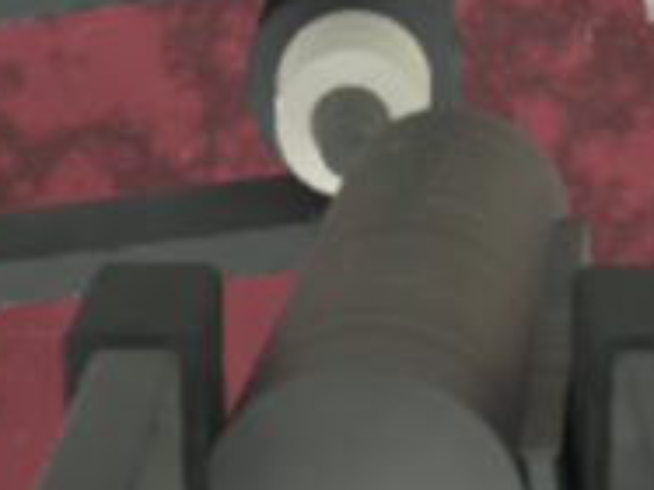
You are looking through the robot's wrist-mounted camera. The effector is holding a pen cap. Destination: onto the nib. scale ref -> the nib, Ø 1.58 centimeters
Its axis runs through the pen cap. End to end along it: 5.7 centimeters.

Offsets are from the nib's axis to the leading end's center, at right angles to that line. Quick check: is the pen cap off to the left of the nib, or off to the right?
It's off to the right.
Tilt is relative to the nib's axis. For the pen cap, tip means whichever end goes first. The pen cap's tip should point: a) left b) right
a
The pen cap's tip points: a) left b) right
b
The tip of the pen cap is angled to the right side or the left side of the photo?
It is angled to the right side.
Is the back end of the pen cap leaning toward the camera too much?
No
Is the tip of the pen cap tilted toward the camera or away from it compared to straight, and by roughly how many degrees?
Toward the camera, 2°
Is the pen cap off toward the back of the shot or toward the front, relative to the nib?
Toward the back
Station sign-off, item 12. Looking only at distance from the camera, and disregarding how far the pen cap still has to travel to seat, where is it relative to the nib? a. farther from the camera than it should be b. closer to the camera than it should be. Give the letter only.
a
